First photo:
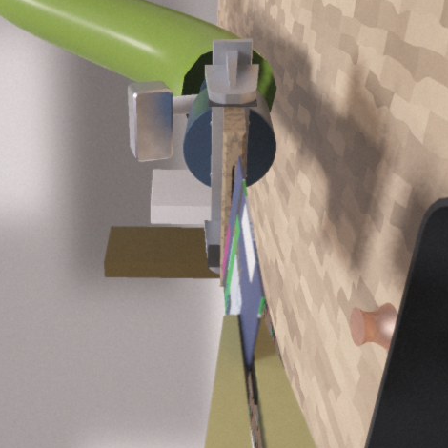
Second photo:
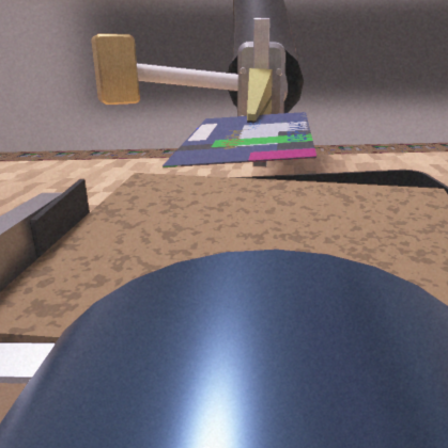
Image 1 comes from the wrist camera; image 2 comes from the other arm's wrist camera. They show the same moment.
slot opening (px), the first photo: (231, 216)
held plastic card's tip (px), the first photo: (230, 214)
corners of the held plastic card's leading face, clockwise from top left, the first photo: (238, 159), (240, 159), (224, 264), (222, 263)
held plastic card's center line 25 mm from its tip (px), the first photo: (234, 248)
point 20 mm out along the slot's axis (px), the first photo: (232, 241)
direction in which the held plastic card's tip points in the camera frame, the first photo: [0.06, -0.51, 0.86]
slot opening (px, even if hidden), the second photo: (280, 193)
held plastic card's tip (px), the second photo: (239, 162)
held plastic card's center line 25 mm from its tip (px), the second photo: (245, 144)
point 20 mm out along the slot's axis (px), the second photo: (284, 170)
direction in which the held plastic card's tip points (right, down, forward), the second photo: [0.01, 0.31, -0.95]
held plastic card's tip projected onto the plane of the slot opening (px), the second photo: (226, 187)
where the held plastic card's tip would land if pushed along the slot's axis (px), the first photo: (230, 187)

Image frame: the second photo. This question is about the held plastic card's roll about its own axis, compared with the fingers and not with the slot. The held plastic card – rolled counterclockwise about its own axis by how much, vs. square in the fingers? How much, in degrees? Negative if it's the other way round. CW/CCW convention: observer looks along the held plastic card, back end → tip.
-6

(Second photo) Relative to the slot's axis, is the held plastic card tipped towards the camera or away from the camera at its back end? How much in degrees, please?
4° away

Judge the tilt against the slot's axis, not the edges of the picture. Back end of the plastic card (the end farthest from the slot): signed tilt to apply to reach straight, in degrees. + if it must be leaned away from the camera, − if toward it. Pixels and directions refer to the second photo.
-4°

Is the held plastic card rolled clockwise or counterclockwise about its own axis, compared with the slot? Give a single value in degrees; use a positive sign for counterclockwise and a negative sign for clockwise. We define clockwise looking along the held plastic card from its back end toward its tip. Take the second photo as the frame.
-6

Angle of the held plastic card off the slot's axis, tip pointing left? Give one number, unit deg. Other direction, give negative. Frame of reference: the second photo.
-3

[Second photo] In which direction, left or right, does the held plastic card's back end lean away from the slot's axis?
left
